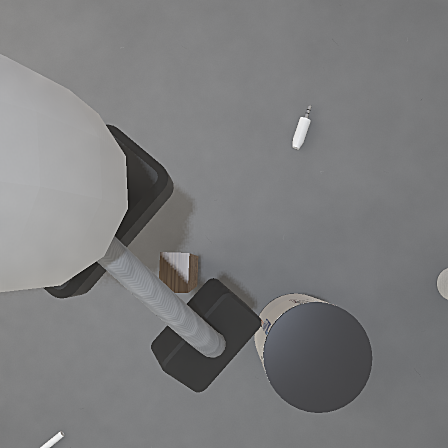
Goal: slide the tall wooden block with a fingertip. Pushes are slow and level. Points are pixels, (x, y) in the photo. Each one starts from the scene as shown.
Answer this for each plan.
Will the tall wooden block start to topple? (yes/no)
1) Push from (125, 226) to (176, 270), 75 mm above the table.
yes
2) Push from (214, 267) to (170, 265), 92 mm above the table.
yes
